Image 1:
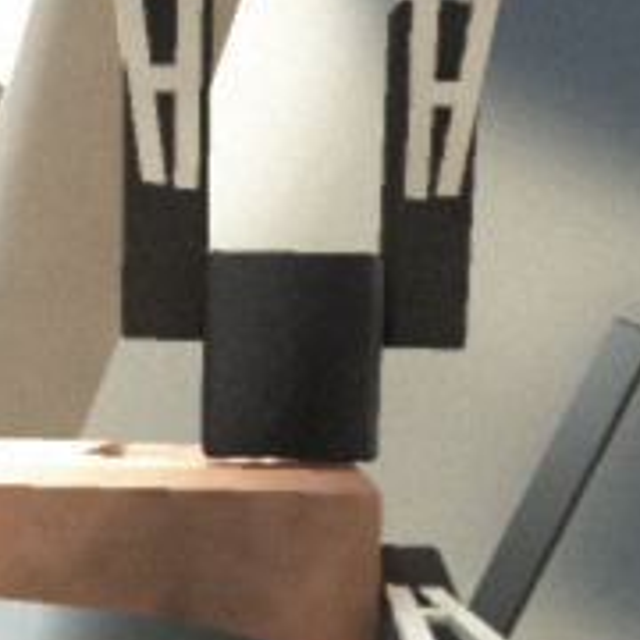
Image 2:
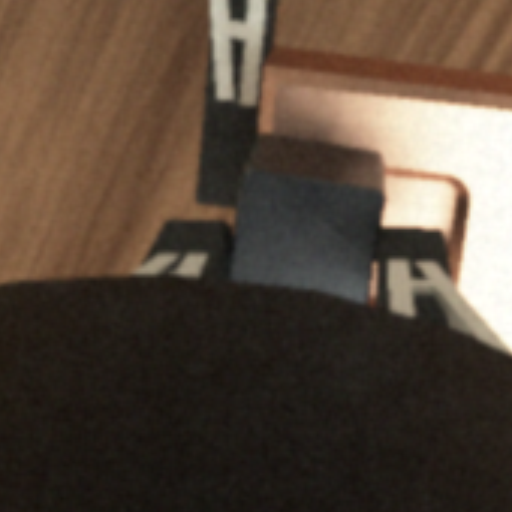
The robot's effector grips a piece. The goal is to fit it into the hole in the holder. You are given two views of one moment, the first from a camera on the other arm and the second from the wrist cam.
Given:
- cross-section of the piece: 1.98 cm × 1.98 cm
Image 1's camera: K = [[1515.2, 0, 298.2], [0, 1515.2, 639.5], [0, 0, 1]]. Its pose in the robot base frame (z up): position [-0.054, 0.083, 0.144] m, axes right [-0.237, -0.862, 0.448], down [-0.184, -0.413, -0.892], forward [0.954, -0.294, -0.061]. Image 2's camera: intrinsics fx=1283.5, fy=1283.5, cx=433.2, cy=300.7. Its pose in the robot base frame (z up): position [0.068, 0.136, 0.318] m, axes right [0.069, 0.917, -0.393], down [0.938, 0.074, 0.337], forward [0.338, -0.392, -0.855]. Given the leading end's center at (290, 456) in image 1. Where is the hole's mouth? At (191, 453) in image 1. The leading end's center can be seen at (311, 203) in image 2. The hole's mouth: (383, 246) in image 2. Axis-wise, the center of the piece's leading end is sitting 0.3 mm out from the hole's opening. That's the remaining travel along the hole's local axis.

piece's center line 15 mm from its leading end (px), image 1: (293, 325)
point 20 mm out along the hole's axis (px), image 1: (194, 282)
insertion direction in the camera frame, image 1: [-0.03, 0.98, 0.18]
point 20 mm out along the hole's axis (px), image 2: (384, 288)
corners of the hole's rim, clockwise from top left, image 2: (321, 171), (460, 187), (442, 317), (307, 303)
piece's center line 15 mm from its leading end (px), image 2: (307, 232)
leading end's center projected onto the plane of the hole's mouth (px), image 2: (311, 203)
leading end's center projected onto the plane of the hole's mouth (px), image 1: (290, 458)

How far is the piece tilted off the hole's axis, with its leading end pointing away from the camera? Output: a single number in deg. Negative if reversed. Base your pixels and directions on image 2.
-1

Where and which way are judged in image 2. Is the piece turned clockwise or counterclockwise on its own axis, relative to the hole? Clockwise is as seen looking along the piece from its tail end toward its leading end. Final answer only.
clockwise

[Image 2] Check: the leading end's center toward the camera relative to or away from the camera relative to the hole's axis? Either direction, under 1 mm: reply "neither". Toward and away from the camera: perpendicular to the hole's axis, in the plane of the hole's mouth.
toward

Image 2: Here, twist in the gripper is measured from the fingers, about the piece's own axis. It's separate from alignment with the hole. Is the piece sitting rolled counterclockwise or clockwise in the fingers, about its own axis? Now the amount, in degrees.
8 deg clockwise
